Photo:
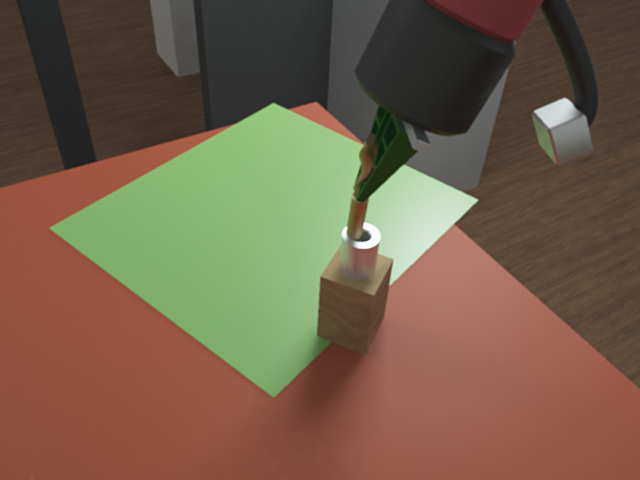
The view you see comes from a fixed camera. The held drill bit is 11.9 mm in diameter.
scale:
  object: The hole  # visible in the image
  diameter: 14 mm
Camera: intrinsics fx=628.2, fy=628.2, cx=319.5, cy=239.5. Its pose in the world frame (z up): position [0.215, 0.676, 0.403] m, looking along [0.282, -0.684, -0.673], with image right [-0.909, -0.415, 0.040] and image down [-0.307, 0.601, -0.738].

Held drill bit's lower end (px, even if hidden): (353, 234)
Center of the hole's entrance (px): (361, 235)
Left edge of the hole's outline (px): (351, 234)
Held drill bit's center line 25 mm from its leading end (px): (358, 210)
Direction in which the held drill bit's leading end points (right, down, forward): [-0.07, 0.63, 0.77]
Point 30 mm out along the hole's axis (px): (365, 202)
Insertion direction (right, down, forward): [-0.04, 0.74, 0.67]
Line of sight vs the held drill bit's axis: 40 degrees
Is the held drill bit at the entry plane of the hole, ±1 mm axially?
Yes
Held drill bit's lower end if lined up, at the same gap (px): (361, 234)
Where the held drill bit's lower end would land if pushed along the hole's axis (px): (353, 234)
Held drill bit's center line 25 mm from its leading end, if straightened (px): (356, 207)
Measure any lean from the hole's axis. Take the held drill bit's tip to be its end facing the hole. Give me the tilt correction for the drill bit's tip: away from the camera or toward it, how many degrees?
Toward the camera, 8°
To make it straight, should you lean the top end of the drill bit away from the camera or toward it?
away
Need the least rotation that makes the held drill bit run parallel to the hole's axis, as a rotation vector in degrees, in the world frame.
[7, 5, 0]
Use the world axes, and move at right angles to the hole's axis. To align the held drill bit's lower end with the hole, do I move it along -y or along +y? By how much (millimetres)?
2.4 mm -y
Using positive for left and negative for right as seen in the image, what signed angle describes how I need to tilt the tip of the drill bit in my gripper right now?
-3°
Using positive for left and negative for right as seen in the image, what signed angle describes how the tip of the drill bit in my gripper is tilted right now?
3°
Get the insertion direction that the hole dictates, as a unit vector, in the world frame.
[0.00, 0.00, -1.00]
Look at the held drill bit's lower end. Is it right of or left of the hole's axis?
Left
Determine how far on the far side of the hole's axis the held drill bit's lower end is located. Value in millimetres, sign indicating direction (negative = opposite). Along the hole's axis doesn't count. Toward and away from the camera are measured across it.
-0.7
